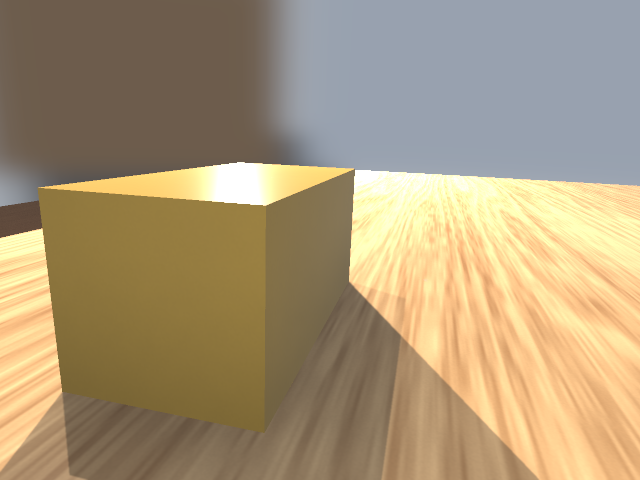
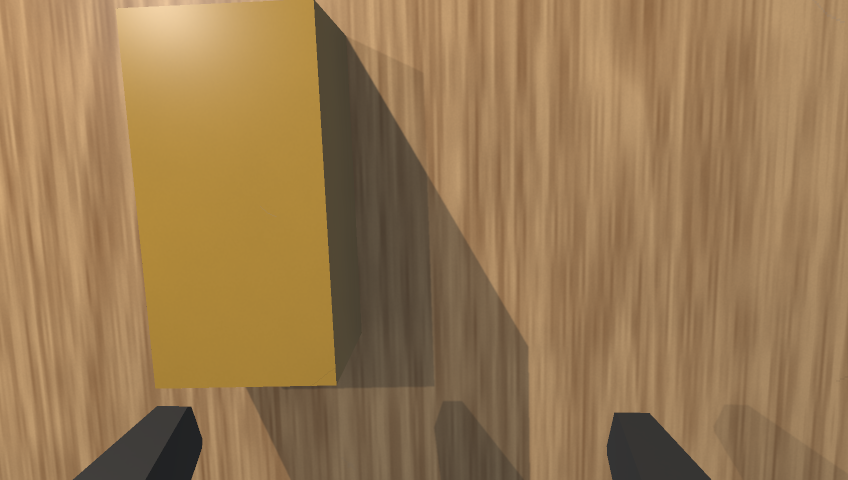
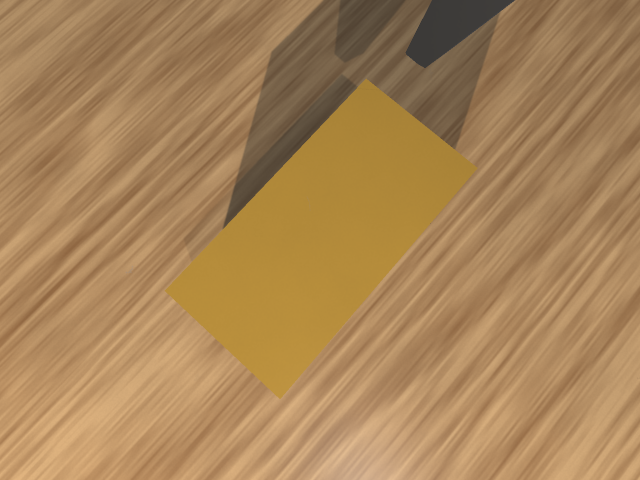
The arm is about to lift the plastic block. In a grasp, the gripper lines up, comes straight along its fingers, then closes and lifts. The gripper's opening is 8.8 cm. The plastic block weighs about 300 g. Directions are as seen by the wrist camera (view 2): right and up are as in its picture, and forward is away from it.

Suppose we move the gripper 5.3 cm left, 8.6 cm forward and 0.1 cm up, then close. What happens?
It's held firmly, and lifts cleanly.
